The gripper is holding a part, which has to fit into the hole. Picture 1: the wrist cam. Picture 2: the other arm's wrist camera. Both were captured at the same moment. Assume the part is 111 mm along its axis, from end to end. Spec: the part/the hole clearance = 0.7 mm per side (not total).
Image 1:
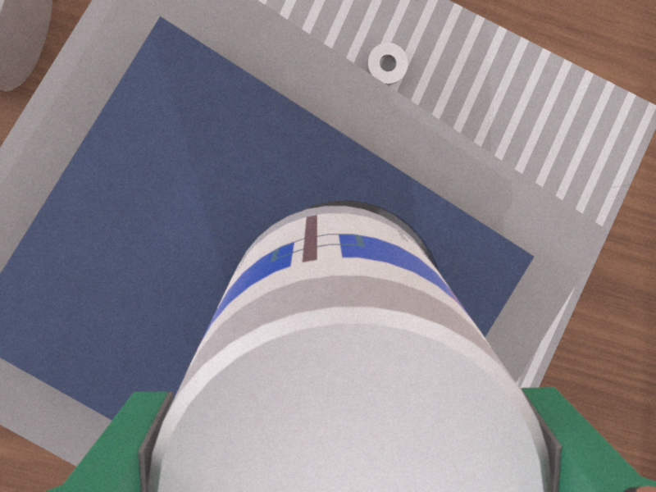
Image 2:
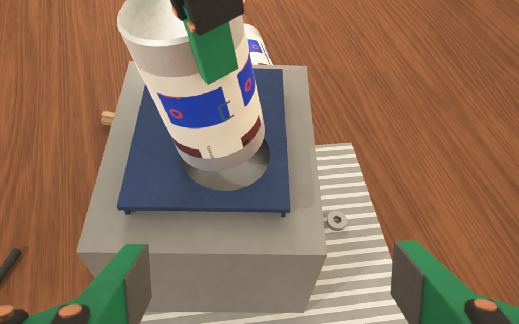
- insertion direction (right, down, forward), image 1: [-0.11, -0.05, 0.99]

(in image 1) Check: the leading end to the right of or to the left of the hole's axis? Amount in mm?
left, 5.4 mm

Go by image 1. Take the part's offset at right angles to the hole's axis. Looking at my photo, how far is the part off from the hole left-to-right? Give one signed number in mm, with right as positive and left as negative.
-5.4 mm
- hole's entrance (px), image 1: x=345, y=301
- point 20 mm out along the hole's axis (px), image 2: x=225, y=136
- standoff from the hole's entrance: 15.5 mm
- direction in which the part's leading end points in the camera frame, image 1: [-0.01, -0.21, 0.98]
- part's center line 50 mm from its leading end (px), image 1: x=339, y=368
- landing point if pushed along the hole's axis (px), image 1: x=329, y=303

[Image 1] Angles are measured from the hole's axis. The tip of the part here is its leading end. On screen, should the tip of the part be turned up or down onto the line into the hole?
down

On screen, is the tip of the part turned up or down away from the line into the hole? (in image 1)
up
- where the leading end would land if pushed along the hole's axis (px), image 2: x=221, y=149
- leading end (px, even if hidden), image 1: x=334, y=309

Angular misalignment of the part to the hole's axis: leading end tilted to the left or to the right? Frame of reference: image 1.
right
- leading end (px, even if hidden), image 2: x=221, y=136

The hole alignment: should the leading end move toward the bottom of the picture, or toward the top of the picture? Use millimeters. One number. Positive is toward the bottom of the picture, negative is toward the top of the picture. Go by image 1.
-0.7

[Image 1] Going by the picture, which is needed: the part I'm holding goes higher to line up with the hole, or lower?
higher
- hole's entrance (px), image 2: x=226, y=153

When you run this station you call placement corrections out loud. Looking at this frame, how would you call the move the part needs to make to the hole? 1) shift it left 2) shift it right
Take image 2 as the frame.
2
